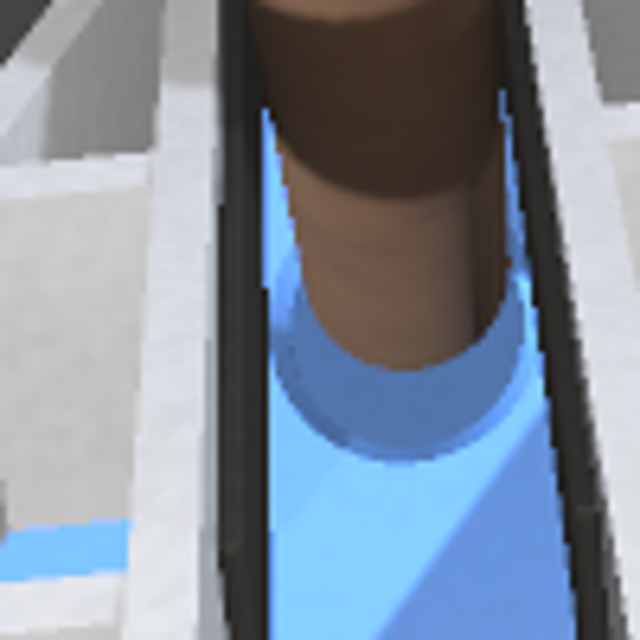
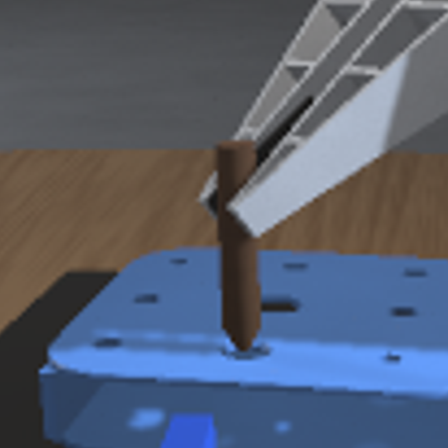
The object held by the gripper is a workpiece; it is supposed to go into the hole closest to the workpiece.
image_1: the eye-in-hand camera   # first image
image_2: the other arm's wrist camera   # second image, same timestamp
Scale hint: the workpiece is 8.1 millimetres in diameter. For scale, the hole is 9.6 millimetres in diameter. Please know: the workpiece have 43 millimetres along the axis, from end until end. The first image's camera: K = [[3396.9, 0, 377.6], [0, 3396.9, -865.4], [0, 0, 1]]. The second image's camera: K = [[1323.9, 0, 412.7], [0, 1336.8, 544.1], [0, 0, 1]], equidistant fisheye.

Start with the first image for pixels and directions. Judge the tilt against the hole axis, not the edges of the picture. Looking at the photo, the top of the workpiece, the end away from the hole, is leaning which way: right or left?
right

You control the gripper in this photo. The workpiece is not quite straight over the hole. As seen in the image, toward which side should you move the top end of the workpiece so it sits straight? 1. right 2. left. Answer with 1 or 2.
2

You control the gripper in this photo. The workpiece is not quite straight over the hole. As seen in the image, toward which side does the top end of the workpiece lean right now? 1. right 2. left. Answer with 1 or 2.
1
